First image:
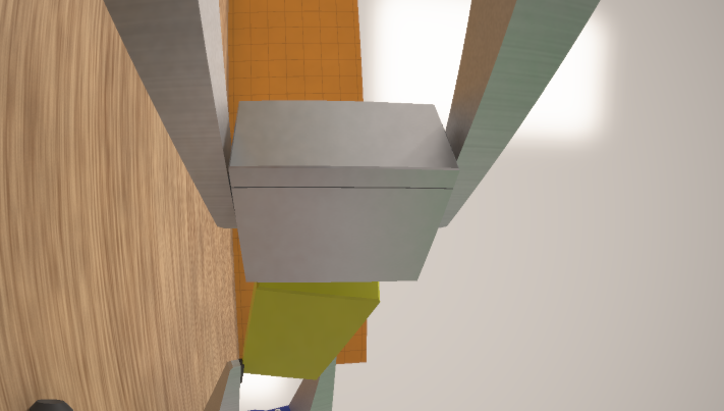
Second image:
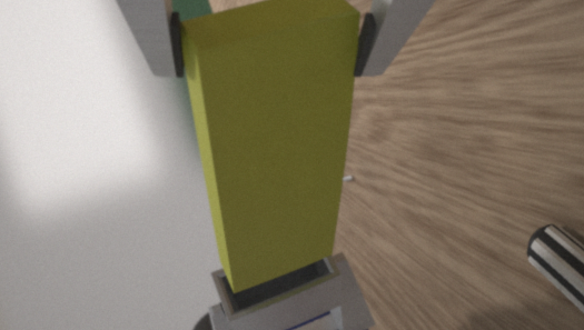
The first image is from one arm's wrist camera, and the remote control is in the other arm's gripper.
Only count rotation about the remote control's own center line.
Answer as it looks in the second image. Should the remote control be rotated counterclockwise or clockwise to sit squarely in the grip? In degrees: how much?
20° clockwise
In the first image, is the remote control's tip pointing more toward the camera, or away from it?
Toward
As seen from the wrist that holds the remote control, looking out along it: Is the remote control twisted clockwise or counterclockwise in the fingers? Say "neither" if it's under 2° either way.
Counterclockwise
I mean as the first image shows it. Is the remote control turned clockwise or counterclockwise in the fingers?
Clockwise
